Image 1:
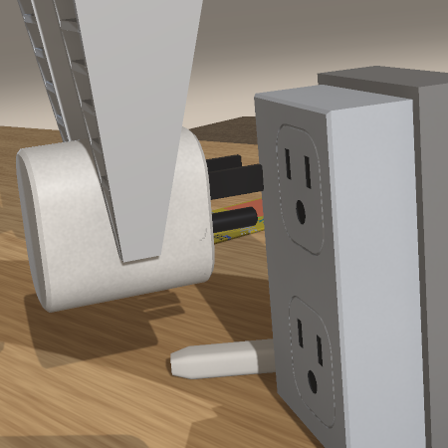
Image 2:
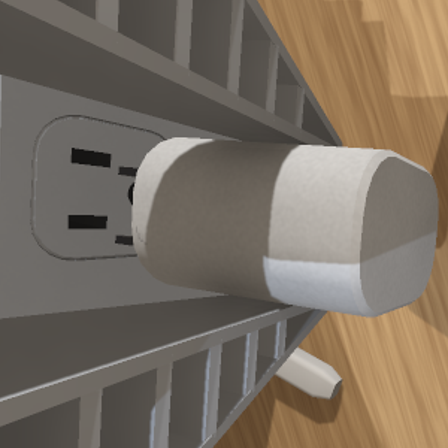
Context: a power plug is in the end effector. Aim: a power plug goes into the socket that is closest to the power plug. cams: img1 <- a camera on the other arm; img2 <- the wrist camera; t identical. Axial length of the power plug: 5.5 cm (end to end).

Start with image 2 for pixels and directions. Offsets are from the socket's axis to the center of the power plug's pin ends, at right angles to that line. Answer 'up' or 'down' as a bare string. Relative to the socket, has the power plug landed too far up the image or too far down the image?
down
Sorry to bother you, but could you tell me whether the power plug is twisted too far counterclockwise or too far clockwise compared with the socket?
Clockwise
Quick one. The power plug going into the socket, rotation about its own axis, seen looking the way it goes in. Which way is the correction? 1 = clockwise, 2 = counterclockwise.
2
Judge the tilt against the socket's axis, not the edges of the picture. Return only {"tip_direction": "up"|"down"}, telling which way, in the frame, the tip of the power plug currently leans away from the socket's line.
{"tip_direction": "down"}
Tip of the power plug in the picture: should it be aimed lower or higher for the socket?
higher
